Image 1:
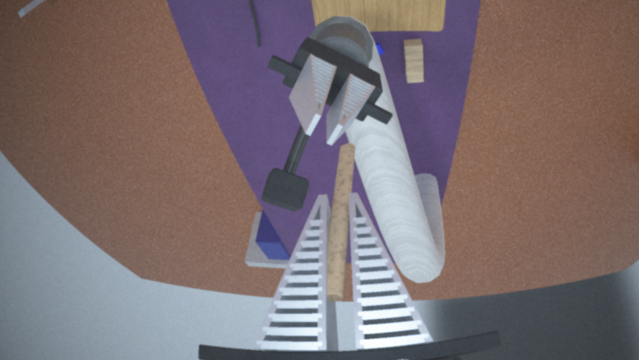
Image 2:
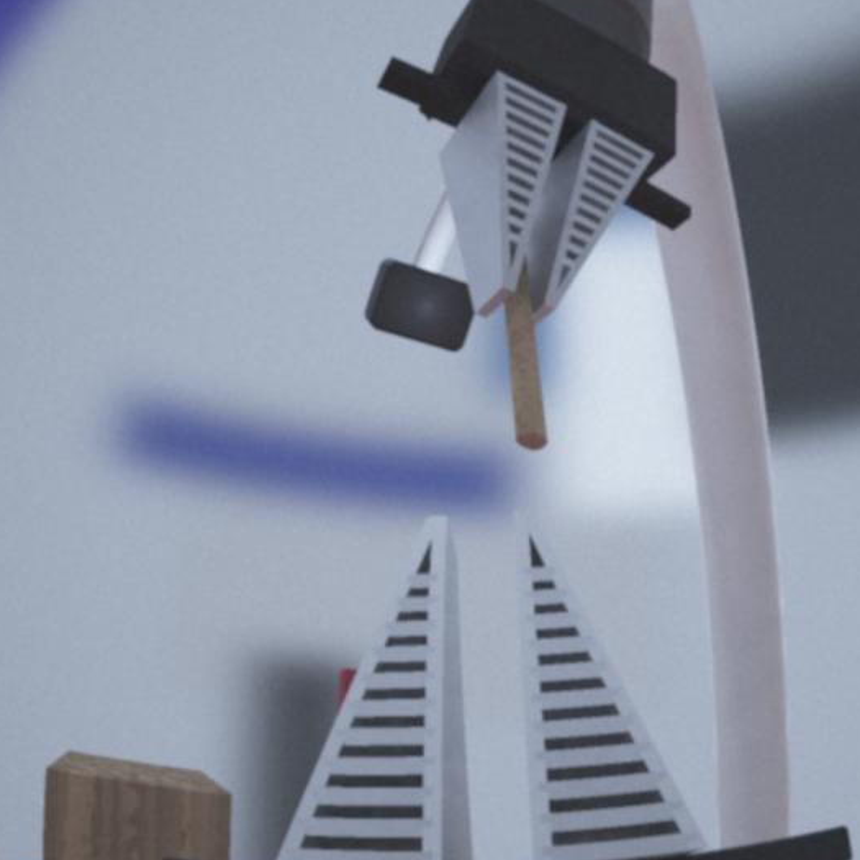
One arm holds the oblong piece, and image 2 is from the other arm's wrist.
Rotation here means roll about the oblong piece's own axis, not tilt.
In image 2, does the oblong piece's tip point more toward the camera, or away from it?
Toward

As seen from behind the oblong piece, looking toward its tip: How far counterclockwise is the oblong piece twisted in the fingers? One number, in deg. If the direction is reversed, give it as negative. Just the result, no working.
17
